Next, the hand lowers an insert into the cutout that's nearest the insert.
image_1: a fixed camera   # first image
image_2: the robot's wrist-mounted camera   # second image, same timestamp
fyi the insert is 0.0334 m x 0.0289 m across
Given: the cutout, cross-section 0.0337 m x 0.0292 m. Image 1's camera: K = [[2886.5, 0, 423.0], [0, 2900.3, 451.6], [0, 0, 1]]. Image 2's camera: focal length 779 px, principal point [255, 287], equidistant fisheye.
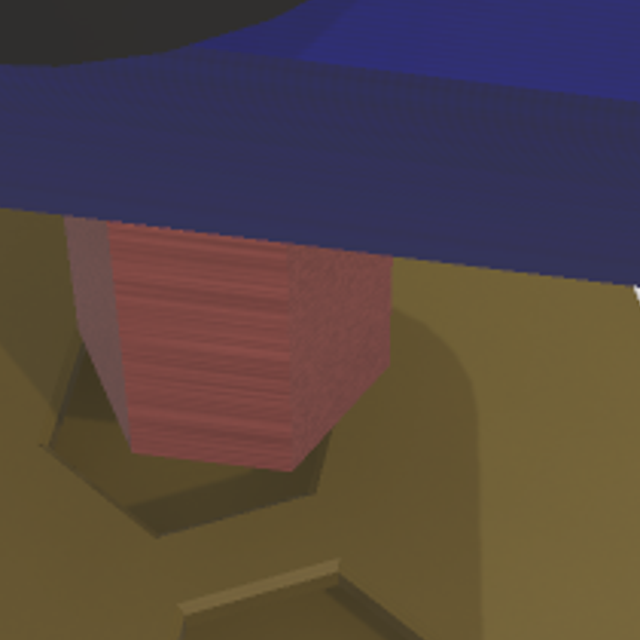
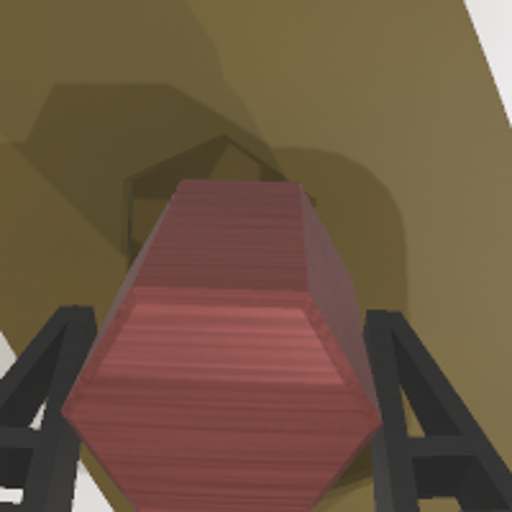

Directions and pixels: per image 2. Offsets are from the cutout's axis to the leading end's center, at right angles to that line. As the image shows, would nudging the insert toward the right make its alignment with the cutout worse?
Yes
